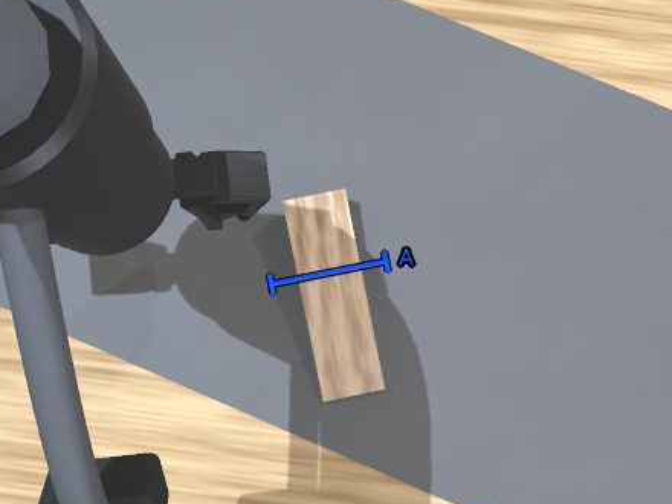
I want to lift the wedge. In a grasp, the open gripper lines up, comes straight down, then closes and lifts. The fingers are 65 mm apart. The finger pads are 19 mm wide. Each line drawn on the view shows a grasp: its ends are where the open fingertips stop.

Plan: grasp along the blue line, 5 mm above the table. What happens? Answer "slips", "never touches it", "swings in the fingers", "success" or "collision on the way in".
success
